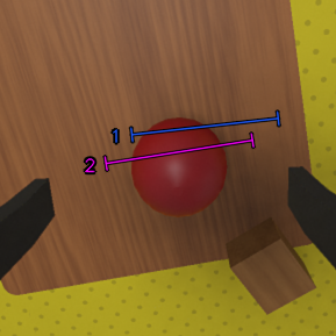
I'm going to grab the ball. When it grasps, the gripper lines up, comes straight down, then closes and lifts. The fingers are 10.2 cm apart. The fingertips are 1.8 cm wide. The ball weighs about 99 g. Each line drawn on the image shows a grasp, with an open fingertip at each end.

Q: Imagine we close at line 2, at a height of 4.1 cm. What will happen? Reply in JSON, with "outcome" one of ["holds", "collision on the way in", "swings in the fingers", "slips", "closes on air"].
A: {"outcome": "holds"}
